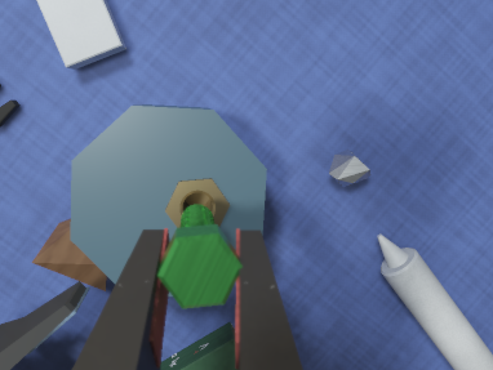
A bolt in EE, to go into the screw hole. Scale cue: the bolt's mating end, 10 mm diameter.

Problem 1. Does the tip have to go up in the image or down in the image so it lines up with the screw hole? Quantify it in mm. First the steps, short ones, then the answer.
Tip at (197, 219), screw hole at (197, 208)
Gap along the axis ≈ 22.9 mm
Pushed straight in, it lands at (196, 203)
Its miss has a component of 4.5 px up in the image
Scale that way ≈ 2.8 px/mm
Offset = 4.5 / 2.8 = 1.6 mm
So: Down, 1.6 mm

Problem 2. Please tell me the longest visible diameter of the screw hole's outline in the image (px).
30 px

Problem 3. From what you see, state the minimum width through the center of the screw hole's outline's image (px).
29 px

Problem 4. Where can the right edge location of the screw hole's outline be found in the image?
(212, 207)

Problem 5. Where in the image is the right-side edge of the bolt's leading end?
(213, 219)

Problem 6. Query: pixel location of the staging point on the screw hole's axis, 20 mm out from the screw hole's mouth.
(198, 222)

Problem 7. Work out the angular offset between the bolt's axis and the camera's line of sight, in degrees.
14°

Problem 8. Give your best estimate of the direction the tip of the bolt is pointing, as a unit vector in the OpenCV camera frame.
[-0.08, -0.12, 0.99]
